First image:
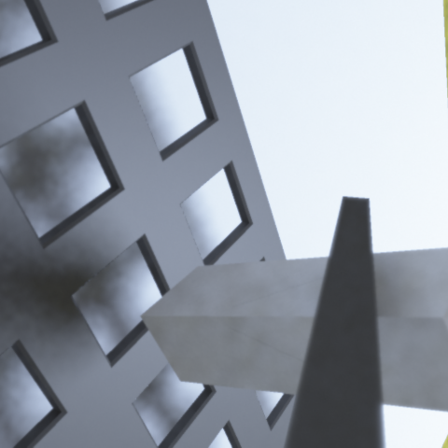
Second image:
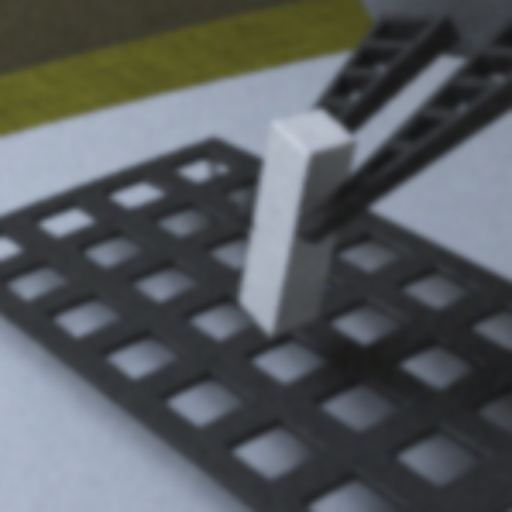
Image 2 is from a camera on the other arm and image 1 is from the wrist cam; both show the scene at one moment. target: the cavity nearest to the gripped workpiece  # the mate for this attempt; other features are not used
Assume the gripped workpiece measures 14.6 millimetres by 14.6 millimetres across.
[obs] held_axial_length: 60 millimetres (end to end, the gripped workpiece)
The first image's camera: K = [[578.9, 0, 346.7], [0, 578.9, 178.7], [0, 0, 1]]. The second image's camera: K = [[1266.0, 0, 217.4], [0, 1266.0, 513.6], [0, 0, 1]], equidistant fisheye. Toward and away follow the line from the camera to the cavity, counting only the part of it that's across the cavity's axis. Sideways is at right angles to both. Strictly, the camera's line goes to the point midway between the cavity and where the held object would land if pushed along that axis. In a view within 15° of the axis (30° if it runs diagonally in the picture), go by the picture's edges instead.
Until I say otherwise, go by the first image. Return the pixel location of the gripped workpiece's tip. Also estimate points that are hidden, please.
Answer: (187, 322)
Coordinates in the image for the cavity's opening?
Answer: (128, 299)
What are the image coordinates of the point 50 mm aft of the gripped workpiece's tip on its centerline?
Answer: (420, 325)
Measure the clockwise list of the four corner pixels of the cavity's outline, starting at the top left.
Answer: (74, 296), (143, 237), (173, 302), (112, 363)
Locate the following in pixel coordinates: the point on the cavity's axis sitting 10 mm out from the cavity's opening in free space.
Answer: (166, 310)
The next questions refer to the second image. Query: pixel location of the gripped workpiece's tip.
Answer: (277, 311)
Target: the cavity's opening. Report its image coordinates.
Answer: (289, 355)
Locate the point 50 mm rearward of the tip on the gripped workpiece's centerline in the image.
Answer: (308, 163)
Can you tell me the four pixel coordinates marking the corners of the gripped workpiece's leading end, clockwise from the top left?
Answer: (242, 303), (283, 288), (312, 319), (271, 335)
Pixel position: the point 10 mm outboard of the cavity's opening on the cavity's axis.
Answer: (288, 324)
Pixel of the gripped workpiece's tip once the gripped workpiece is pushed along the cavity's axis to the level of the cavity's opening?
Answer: (278, 352)
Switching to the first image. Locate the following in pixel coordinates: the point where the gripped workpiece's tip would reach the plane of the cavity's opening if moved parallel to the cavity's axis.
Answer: (138, 308)
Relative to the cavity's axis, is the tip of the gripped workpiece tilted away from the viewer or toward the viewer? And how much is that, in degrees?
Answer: Away, 13 degrees
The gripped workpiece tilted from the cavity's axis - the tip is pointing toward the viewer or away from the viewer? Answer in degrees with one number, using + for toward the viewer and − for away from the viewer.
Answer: -13
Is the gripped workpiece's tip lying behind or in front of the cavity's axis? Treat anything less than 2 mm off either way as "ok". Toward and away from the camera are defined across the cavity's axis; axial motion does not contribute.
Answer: Behind
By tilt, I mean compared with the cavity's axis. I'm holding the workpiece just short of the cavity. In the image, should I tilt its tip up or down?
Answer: Up
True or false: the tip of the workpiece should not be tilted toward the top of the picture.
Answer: False
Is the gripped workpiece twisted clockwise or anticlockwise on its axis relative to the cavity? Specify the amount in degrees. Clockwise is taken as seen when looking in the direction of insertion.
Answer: Clockwise, 4 degrees
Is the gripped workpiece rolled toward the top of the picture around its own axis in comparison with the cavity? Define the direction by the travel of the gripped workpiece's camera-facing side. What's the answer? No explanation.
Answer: Yes
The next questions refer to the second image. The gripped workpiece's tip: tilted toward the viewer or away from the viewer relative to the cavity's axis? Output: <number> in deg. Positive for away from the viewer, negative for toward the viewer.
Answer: 12
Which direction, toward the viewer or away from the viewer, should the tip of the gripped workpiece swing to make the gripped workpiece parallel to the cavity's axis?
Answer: Toward
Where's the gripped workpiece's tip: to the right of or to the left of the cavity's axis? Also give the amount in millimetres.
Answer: Left, 3 mm
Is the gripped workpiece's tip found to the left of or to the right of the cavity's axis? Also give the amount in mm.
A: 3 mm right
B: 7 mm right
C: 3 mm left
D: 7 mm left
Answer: C
